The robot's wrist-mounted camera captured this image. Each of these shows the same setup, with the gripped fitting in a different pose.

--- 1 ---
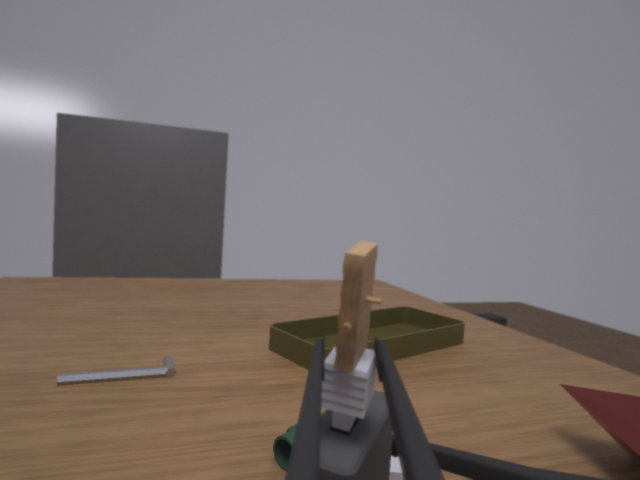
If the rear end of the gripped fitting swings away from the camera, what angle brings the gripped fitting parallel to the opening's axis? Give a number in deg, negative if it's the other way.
0

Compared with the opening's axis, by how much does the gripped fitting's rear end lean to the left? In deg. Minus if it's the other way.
-3

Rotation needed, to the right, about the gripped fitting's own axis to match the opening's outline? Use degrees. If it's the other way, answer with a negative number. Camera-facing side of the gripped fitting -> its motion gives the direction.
-6

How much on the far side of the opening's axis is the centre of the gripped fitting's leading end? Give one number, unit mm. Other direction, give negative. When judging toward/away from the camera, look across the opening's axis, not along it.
-2.3

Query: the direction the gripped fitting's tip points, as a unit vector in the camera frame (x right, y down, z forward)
[-0.08, 0.97, 0.22]

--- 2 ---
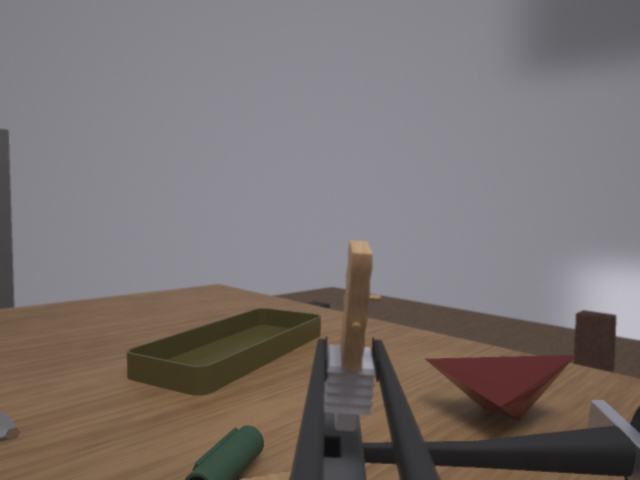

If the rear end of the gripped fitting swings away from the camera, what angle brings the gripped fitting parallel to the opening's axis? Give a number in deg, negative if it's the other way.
0

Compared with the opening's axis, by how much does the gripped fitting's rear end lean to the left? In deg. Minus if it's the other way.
-2

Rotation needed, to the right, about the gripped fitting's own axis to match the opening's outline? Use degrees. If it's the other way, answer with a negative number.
0

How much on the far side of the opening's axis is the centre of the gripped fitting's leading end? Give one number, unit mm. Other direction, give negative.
+1.6

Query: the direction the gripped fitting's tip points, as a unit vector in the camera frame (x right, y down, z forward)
[-0.07, 0.98, 0.20]
